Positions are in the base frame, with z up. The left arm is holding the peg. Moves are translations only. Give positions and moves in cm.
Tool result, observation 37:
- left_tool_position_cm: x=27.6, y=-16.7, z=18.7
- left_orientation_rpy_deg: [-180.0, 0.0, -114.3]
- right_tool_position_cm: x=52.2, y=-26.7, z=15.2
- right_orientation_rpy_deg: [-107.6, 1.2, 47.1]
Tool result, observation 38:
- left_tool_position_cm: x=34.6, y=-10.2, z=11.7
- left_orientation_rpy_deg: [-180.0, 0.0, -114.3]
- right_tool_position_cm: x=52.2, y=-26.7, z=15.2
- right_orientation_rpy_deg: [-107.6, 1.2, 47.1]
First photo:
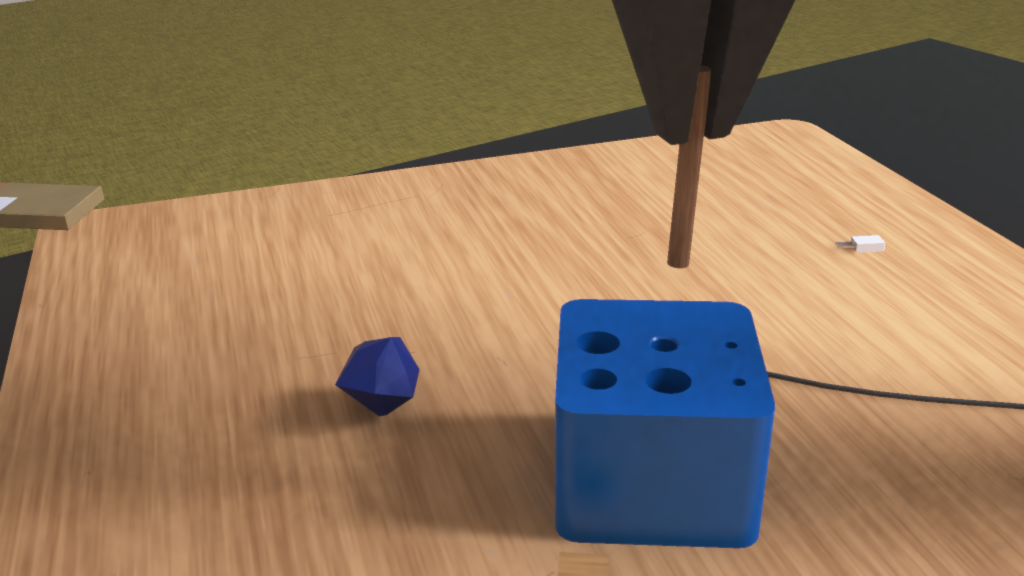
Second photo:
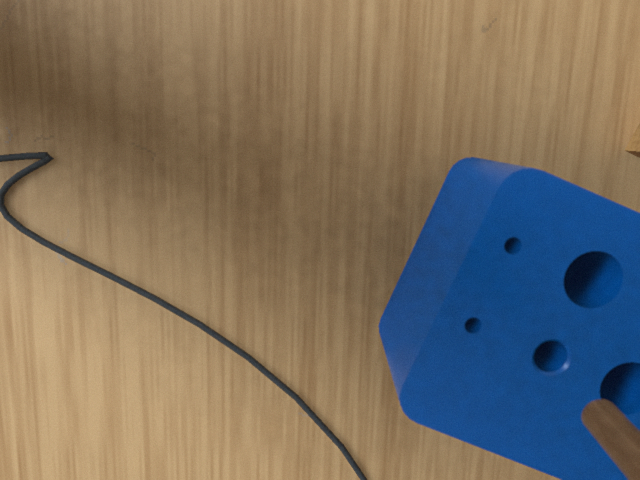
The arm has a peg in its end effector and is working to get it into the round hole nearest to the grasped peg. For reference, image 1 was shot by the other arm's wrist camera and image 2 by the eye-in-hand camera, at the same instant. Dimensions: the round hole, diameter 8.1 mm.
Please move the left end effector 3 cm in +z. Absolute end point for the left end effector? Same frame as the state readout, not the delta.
x=34.6, y=-10.2, z=14.7

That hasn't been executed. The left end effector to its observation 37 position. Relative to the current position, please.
x=-7.0, y=-6.5, z=7.0
